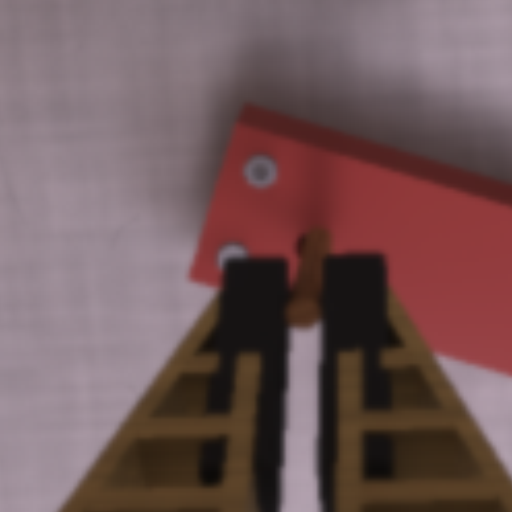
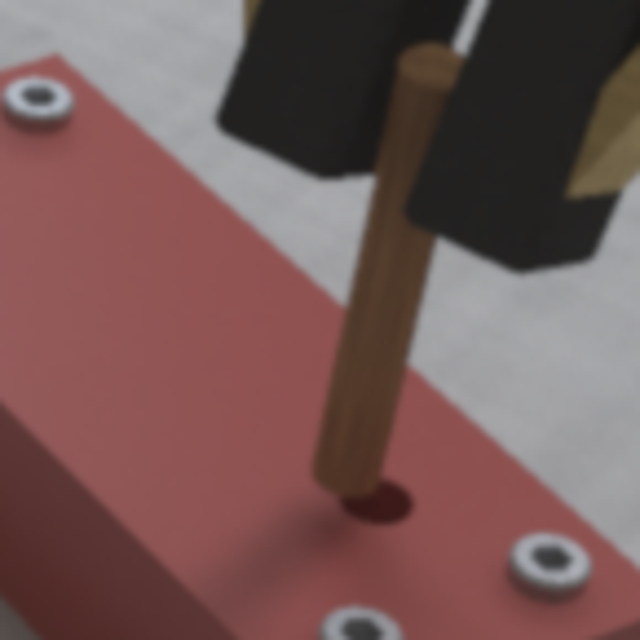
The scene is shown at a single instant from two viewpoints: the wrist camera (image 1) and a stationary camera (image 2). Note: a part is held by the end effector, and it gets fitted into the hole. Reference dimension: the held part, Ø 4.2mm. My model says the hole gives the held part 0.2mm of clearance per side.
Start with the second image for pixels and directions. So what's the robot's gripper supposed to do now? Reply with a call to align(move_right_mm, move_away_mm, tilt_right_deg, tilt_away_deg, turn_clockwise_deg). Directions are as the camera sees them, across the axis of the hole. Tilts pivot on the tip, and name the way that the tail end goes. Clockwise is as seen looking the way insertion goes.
align(2.1, 1.1, -1, 1, 0)
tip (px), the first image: (318, 240)
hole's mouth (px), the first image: (310, 248)
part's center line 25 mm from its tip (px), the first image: (305, 302)
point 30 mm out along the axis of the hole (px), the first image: (298, 328)
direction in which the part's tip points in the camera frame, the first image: [0.01, -0.15, 0.99]
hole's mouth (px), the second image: (375, 500)
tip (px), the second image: (345, 474)
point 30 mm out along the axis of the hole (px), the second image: (468, 75)
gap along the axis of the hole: 2 mm
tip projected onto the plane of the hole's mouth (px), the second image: (338, 504)
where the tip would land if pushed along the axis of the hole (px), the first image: (319, 235)

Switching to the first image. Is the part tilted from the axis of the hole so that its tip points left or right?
right

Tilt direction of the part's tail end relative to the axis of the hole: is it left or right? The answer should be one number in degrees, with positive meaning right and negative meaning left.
-1.5

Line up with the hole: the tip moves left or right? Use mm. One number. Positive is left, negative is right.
1

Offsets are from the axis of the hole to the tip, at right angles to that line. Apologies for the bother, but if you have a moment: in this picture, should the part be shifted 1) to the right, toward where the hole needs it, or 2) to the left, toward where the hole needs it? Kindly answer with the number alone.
2
